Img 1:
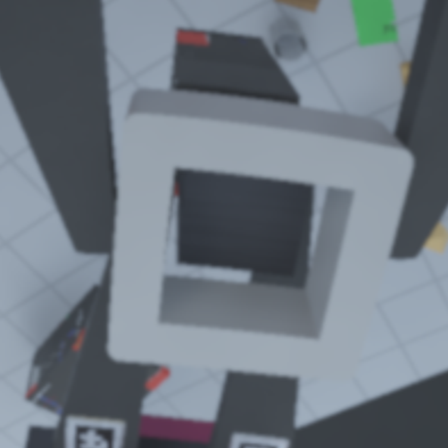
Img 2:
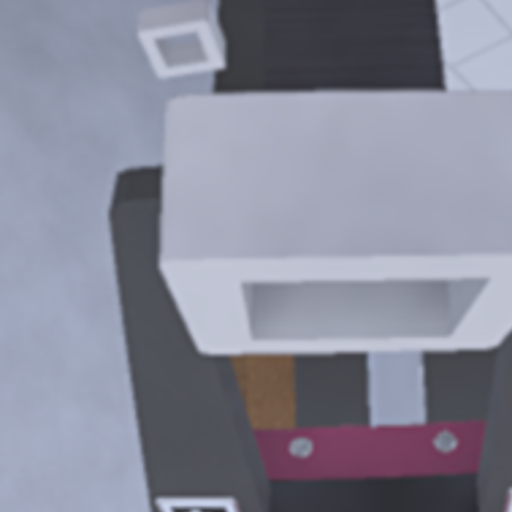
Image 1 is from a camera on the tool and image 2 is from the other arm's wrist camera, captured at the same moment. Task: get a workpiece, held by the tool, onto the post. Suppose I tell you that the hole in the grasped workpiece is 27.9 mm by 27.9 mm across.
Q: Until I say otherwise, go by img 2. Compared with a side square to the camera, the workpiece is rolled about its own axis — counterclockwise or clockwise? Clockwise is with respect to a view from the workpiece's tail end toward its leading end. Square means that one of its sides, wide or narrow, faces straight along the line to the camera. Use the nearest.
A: clockwise

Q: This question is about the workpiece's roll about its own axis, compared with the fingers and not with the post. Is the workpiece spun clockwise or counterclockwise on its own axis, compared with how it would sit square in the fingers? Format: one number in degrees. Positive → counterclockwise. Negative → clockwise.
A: -6

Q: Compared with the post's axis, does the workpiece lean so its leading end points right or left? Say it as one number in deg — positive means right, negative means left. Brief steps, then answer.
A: Leading end at (352, 171)
10 mm back along its center line: (356, 243)
If it were straight, that would be at (356, 243)
The difference has a component of 0.0 px left
At about 7.81 px/mm, that's 0.0 / 7.81 = 0.0 mm
Its tail end leans asin(0.0 / 10) = 0° that way
=> 0

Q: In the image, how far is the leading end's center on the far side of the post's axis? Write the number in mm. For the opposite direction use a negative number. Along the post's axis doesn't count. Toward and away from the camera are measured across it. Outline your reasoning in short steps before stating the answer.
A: Img 2: leading end at (352, 171), post at (353, 169)
Img 1: leading end at (244, 214), post at (243, 216)
Let g be the gap along the axis, d the offset away from img 2's camera, and s the offset to the right in img 2
s ≈ 0.0 mm
In img 2 it looks 0.3 mm out along the axis: 0.91 g + 0.41 d = 0.3
In img 1 it looks -0.3 mm out along the axis: 0.38 g - 0.9 d - 0.22 s = -0.3
Solving: g = 0.2 mm, d = 0.4 mm
=> 0.4

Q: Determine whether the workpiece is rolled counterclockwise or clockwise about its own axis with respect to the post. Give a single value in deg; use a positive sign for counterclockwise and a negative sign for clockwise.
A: 0
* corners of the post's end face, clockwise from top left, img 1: (188, 152), (315, 168), (293, 277), (175, 264)
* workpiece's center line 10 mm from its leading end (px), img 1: (248, 235)
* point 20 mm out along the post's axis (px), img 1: (252, 262)
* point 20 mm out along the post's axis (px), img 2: (359, 317)
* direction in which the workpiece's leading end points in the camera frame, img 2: [0.00, -0.95, 0.31]
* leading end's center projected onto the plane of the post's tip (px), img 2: (352, 170)
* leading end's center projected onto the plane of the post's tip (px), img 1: (244, 214)
